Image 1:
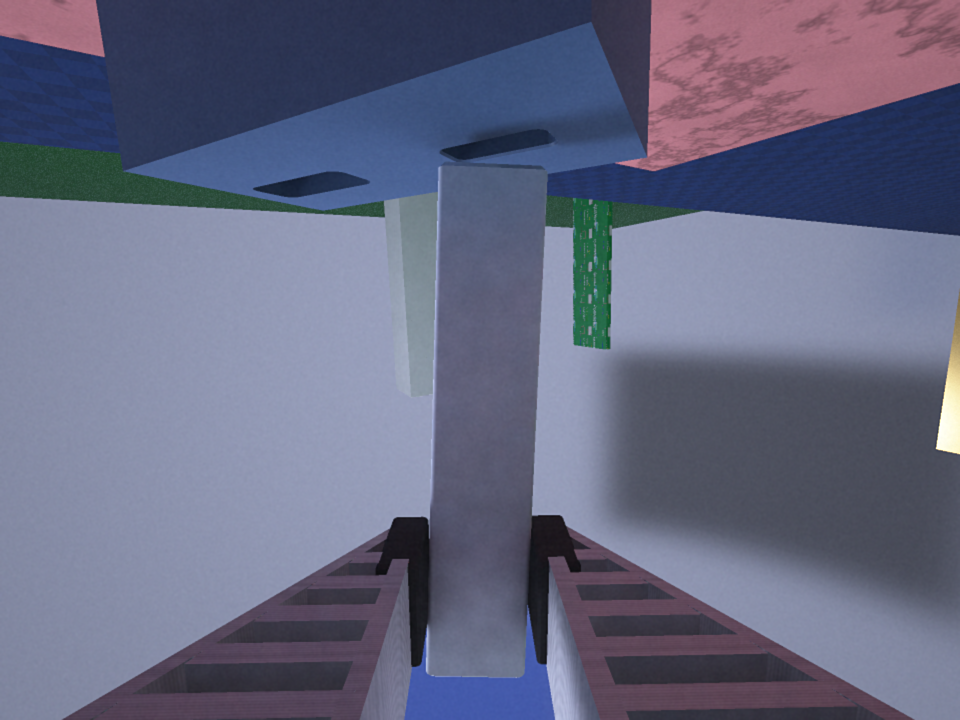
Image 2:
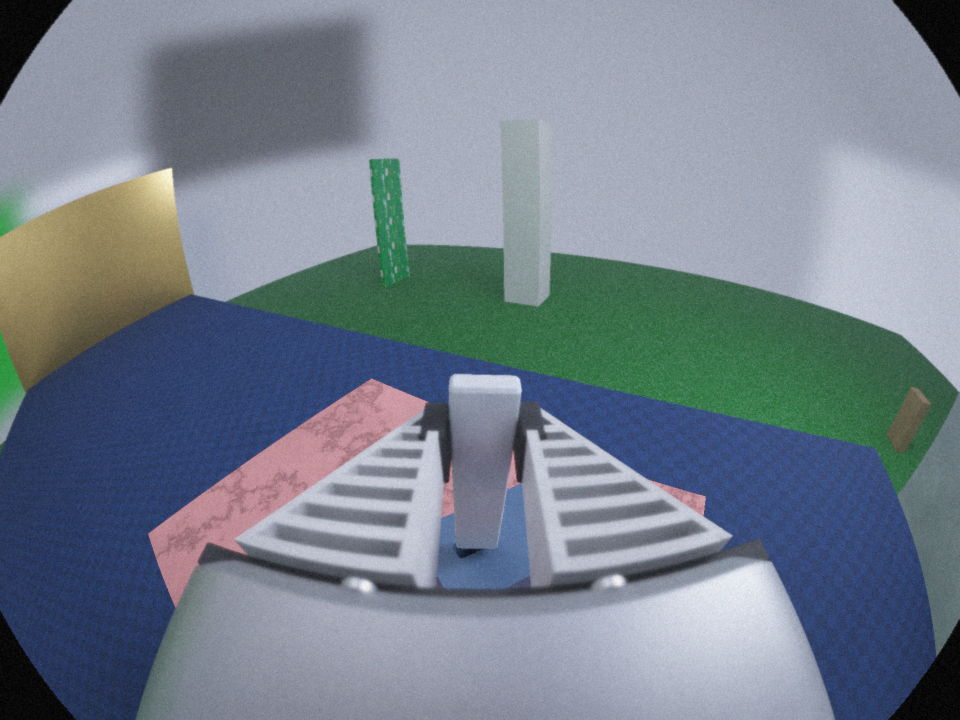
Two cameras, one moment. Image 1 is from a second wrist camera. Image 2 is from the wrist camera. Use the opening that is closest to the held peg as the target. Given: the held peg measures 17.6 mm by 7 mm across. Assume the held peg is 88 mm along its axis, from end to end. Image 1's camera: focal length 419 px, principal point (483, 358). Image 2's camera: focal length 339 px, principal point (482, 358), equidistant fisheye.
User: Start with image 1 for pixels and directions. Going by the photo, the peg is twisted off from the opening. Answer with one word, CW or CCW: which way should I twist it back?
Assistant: CCW
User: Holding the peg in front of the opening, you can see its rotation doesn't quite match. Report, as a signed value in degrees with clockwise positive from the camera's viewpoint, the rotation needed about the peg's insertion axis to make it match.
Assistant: -28 degrees
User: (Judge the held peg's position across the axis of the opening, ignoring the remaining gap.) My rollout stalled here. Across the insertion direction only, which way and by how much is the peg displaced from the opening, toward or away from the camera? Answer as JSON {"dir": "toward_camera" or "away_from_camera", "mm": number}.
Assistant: {"dir": "toward_camera", "mm": 1.7}
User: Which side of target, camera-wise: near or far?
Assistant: Near.
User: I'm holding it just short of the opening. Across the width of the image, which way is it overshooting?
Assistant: To the left.
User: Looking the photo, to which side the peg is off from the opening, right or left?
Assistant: Left
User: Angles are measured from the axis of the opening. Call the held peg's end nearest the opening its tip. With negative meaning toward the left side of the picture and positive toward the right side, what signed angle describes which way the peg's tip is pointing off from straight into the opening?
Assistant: +4°
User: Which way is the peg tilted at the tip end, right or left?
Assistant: Right
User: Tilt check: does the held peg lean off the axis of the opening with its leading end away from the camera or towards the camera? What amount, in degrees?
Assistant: 4 degrees away
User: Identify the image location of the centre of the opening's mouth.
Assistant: (497, 147)
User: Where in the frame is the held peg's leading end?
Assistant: (492, 169)
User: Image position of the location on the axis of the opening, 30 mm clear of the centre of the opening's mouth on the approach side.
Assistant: (501, 325)
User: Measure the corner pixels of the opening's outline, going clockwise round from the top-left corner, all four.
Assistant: (437, 151), (542, 128), (558, 144), (461, 163)
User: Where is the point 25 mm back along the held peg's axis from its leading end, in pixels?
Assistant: (487, 320)
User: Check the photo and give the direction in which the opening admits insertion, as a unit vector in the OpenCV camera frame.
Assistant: [-0.03, -0.99, -0.16]
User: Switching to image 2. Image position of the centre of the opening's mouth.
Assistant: (475, 543)
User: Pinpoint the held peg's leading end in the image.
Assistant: (476, 542)
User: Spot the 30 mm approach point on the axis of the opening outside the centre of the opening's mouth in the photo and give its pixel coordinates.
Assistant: (471, 505)
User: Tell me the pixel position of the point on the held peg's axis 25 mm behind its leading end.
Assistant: (478, 514)
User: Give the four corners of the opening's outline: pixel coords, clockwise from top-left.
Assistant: (451, 544), (489, 528), (498, 541), (460, 558)
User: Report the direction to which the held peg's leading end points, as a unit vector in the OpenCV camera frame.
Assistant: [-0.04, 0.84, 0.55]
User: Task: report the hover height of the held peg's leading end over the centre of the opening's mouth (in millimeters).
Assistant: 3.9
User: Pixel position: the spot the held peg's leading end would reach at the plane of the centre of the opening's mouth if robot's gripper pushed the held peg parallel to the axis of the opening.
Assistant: (477, 546)
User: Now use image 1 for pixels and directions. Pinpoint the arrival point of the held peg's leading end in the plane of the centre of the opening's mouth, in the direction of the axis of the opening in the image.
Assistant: (492, 144)
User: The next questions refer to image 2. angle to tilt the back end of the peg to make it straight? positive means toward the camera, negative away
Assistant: -5°
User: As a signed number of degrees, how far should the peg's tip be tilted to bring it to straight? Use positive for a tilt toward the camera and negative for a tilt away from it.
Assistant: +5°
